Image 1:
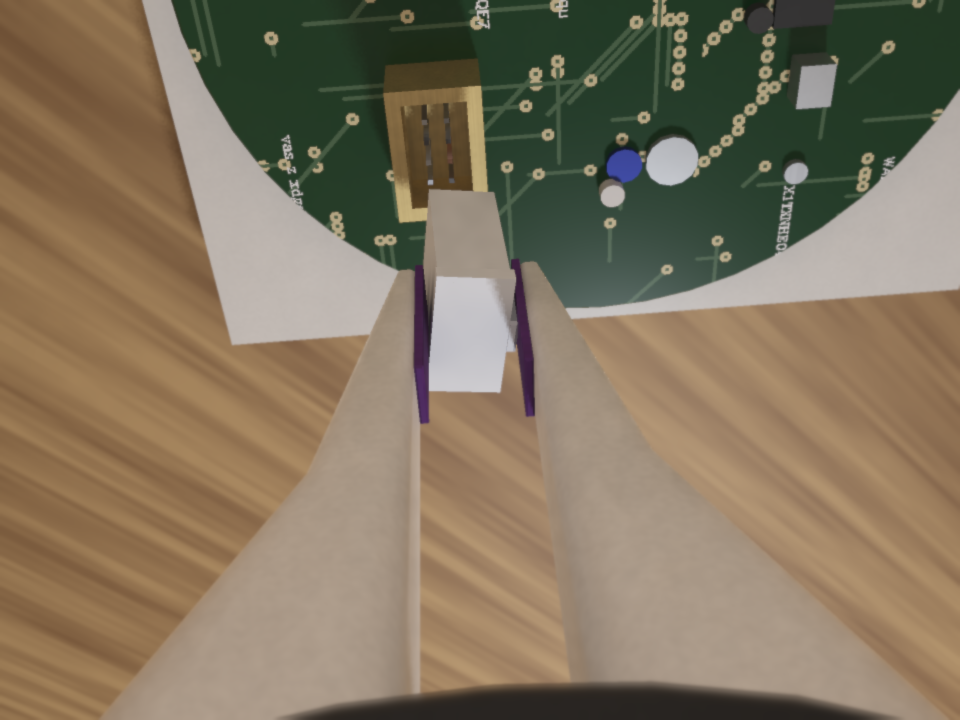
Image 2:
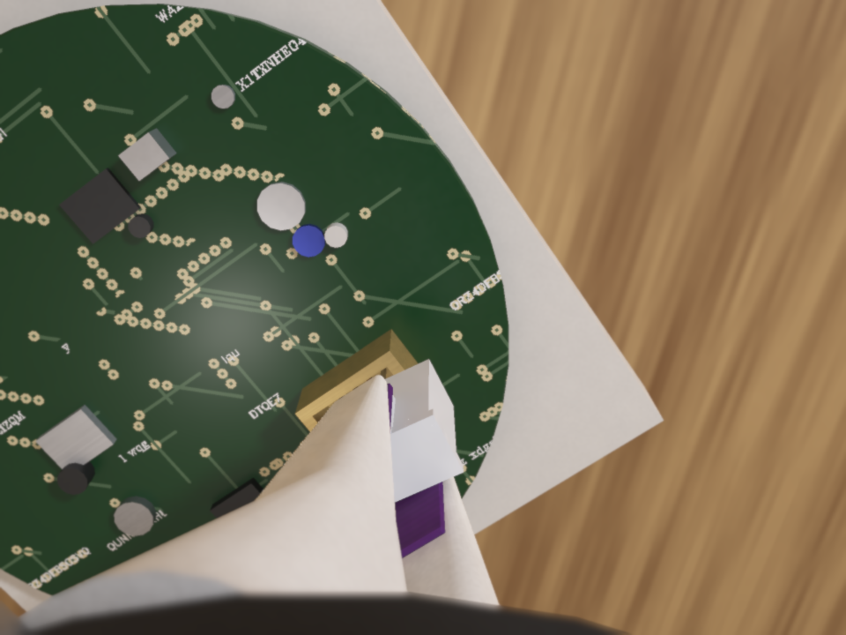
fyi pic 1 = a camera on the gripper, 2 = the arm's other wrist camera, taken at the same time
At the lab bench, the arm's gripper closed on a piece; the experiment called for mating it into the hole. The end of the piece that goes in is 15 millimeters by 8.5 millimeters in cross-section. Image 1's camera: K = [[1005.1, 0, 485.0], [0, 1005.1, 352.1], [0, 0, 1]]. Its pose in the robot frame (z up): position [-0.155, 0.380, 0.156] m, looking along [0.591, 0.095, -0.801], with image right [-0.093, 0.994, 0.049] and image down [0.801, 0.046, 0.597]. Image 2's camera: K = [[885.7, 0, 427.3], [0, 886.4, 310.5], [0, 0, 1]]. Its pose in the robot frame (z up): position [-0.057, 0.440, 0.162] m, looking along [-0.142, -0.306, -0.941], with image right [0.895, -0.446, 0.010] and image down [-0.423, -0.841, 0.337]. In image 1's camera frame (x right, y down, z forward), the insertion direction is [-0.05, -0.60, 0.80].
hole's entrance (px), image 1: [438, 156]
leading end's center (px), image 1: [456, 239]
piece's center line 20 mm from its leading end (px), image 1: [468, 326]
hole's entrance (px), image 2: [365, 411]
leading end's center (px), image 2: [397, 401]
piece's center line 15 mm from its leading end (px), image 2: [393, 444]
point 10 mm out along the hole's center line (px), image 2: [361, 440]
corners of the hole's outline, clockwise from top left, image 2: [312, 416], [386, 366], [418, 406], [344, 454]
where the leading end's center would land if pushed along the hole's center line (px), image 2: [398, 378]
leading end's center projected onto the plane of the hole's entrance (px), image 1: [455, 207]

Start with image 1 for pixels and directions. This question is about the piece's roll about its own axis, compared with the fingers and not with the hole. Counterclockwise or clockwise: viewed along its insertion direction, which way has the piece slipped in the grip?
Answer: It has slipped clockwise in the grip.

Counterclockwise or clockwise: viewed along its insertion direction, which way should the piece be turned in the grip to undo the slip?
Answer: It should be turned counterclockwise in the grip.

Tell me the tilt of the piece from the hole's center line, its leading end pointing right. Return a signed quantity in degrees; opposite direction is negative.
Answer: -2.5

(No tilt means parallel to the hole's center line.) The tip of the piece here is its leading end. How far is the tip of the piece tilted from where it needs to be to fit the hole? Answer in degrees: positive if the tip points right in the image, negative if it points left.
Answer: -2.5°

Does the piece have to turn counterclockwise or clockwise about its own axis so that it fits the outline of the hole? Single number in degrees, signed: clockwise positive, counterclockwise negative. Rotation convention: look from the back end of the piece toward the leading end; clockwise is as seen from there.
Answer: -9.1

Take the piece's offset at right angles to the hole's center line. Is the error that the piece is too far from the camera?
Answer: Yes

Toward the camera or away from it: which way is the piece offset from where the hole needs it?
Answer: Away

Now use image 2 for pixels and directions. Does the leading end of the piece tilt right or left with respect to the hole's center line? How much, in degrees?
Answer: right, 0.9°
